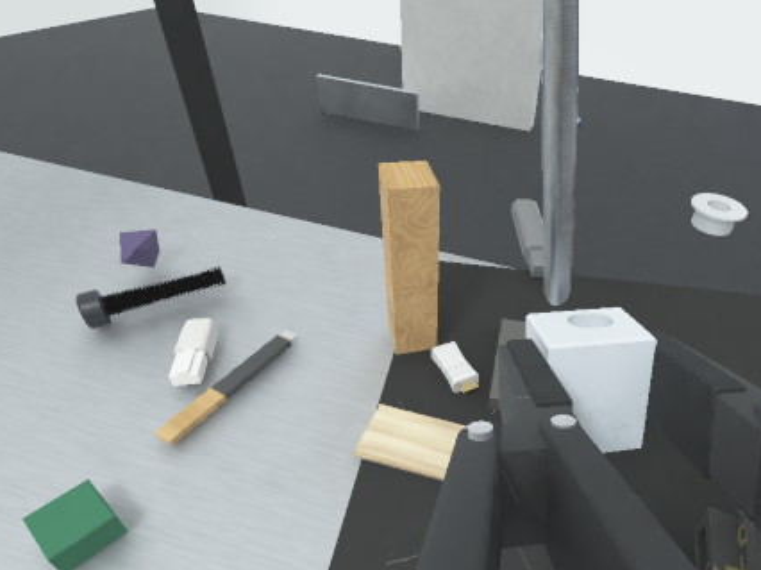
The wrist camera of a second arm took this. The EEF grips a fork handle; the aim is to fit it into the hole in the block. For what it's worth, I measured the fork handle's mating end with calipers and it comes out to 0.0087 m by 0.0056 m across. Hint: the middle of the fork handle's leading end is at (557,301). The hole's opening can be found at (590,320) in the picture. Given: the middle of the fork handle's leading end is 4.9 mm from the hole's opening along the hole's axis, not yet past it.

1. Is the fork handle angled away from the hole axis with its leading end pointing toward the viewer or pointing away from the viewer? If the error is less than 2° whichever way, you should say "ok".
away

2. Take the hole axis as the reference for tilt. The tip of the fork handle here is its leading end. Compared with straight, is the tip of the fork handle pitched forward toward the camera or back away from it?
The tip is pitched back away from the camera.

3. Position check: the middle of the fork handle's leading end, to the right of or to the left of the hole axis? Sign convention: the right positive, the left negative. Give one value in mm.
-9.6

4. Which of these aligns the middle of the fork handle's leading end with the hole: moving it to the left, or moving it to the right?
right

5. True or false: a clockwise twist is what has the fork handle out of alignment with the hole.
False

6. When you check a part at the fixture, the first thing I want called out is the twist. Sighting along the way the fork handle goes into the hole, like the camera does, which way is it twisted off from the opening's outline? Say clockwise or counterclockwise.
counterclockwise

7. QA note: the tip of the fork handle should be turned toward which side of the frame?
Left

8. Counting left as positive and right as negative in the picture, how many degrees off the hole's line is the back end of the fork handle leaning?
2°

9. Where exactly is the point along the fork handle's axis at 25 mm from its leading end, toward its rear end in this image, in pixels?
(558,222)

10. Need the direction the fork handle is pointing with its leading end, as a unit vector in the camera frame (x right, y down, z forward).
[0.07, 0.80, 0.60]

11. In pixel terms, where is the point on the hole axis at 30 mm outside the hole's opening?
(599,216)

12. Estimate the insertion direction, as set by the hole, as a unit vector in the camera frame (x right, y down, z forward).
[0.00, 0.92, 0.38]

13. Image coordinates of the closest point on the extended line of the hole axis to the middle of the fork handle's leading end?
(591,304)

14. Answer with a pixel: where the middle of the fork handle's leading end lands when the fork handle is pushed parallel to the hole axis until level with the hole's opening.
(557,316)
